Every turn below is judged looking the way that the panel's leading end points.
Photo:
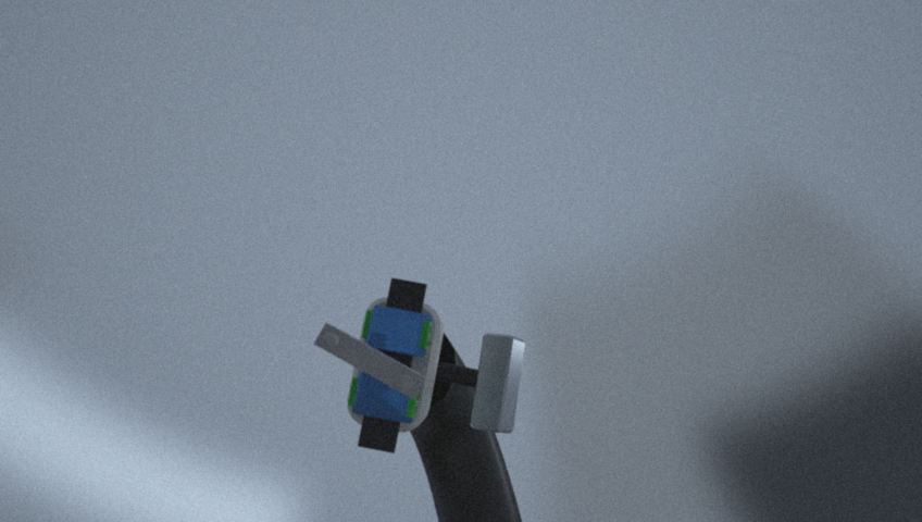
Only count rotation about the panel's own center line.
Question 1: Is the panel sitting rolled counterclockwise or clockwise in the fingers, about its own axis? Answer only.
Counterclockwise
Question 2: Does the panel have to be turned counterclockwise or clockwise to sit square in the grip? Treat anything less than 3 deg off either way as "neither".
Clockwise
